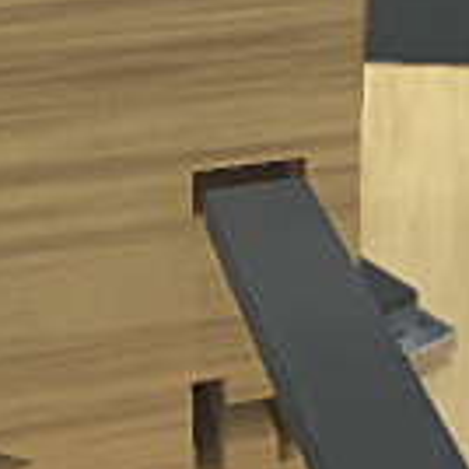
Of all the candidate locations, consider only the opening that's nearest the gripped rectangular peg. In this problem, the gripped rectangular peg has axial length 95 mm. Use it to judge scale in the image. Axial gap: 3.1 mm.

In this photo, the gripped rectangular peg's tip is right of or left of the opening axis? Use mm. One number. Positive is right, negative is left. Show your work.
Tip at (255, 202), opening at (250, 189)
Gap along the axis ≈ 3.1 mm
Pushed straight in, it lands at (250, 190)
Its miss has a component of 0.6 px left
Scale that way ≈ 8.14 px/mm
Offset = 0.6 / 8.14 = 0.1 mm
Answer: -0.1

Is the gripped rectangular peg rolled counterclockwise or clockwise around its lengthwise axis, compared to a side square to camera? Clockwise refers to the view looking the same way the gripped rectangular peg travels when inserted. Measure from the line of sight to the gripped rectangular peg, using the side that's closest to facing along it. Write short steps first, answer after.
Across its tip, its midline runs from (205, 209) to (305, 195)
Square to the camera, that would run from (209, 225) to (302, 179)
So it's rolled about 22° clockwise
Answer: clockwise

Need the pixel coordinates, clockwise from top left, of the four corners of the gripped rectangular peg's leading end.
(204, 190), (305, 176), (305, 214), (205, 228)

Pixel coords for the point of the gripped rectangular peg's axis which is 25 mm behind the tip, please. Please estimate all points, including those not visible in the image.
(310, 314)

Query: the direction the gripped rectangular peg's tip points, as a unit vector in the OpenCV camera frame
[-0.34, -0.42, 0.84]

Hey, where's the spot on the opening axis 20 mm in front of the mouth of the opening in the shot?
(291, 273)
